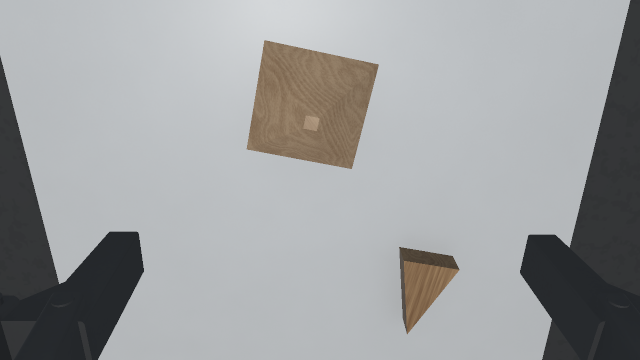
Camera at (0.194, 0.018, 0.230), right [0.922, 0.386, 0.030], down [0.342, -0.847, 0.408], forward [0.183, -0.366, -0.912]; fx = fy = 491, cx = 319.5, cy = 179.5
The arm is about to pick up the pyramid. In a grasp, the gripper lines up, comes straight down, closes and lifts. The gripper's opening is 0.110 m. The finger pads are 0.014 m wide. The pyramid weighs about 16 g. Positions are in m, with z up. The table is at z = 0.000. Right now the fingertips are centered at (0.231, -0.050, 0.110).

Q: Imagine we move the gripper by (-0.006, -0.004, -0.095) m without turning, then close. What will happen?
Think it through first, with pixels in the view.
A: Open fingertips: (188, 142) and (425, 145)
Their height above the table: 0.015 m
Way in: clear.
The fingers overlap it by 0.006 m from their tips.
They meet a corner or a slope.
That's too steep for friction to hold.
Answer: It slips out of the fingers as they lift.
